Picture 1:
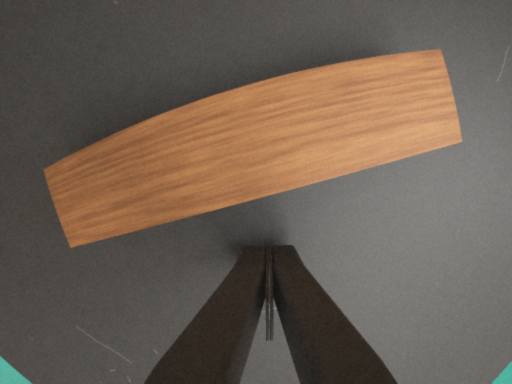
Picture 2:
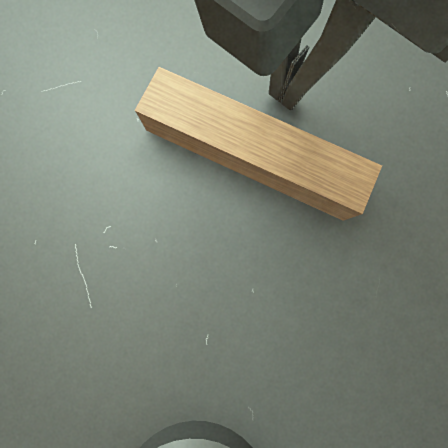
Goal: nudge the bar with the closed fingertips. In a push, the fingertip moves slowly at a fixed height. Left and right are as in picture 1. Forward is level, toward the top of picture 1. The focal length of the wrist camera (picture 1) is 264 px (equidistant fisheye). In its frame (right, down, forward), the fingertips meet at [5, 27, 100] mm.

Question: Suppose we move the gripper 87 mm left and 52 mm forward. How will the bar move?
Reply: It slides, and turns clockwise by about 30° (seen from above).

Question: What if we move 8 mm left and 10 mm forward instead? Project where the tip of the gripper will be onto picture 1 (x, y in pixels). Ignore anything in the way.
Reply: [247, 236]

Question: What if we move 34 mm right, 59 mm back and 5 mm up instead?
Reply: [335, 367]

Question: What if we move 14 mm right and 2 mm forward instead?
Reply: [304, 256]

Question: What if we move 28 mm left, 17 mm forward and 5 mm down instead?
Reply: [197, 213]
